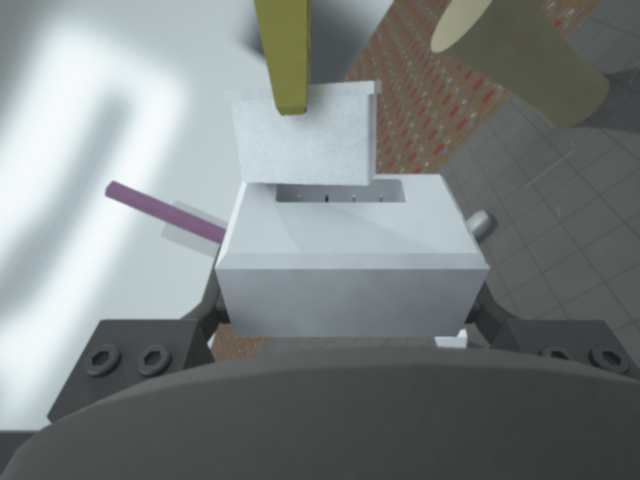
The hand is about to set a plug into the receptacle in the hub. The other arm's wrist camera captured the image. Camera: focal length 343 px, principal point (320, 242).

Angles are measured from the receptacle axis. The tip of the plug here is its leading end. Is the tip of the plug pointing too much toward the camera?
Yes

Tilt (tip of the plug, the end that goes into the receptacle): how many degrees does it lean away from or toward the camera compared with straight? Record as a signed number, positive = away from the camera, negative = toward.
-17°

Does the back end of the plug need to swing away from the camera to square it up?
No

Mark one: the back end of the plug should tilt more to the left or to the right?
right

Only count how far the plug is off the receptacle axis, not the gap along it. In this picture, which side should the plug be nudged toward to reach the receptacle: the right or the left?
It should be nudged toward the right.
